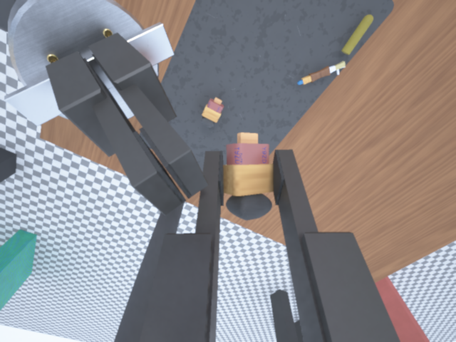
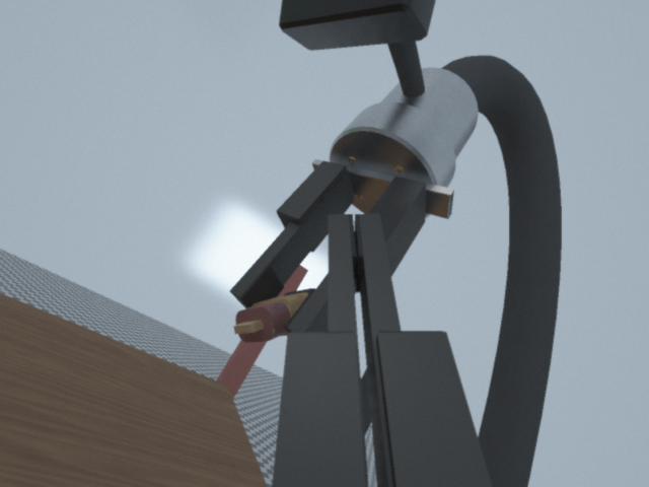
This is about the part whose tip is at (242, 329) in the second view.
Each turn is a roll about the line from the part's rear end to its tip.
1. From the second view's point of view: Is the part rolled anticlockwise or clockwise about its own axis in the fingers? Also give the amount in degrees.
32° anticlockwise
